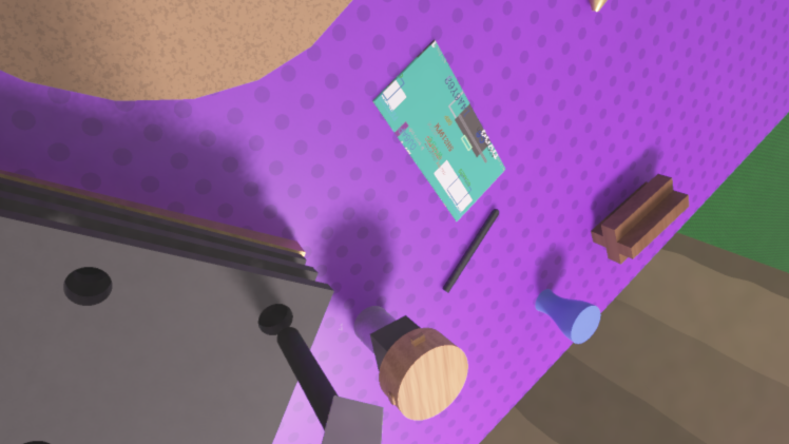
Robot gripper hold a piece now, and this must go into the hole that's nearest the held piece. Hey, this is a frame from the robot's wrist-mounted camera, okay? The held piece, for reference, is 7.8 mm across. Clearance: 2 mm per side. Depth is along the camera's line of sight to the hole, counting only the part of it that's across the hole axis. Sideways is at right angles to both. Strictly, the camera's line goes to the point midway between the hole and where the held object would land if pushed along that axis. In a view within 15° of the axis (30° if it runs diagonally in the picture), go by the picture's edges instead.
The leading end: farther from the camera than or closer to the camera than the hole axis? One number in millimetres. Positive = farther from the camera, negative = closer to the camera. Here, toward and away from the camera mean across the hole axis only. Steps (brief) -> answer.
Leading end at (288, 337), hole at (275, 319)
Gap along the axis ≈ 4.2 mm
Pushed straight in, it lands at (284, 331)
Its miss has a component of 14.7 px farther from the camera
Scale that way ≈ 2.48 px/mm
Offset = 14.7 / 2.48 = 5.9 mm
Final answer: 5.9
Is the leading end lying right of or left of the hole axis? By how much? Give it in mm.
0.5 mm right
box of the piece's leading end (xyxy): [276, 326, 299, 347]
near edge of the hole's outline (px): (267, 306)
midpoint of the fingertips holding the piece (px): (348, 439)
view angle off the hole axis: 32°
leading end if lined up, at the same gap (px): (279, 325)
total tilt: 1°
